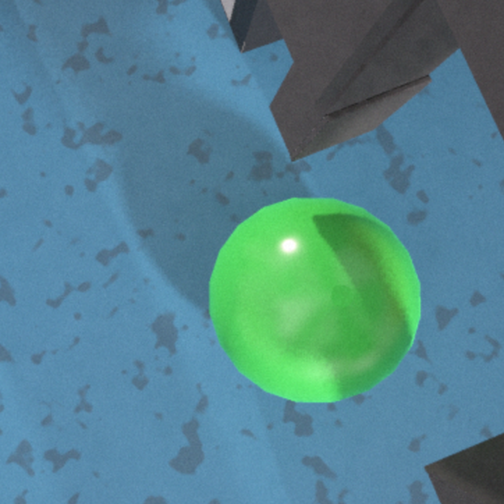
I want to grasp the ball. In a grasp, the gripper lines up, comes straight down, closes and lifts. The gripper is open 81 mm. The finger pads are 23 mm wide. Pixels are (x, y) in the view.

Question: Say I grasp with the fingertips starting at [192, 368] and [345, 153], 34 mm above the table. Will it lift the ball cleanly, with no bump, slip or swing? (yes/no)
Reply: yes
